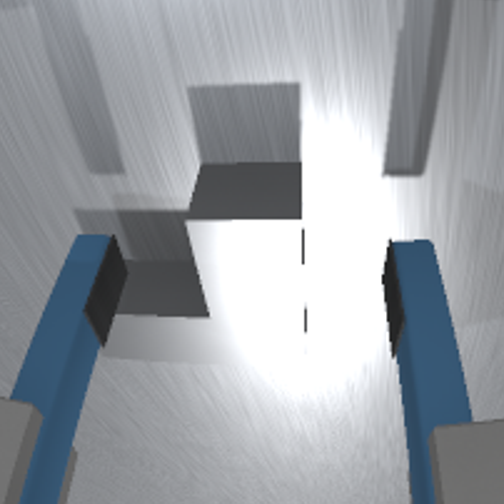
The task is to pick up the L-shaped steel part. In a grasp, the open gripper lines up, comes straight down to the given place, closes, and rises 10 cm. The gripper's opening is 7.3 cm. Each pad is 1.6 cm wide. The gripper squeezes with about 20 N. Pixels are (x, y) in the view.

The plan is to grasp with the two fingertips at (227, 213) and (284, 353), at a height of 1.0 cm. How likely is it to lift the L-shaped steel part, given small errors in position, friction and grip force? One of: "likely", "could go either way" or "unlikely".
unlikely
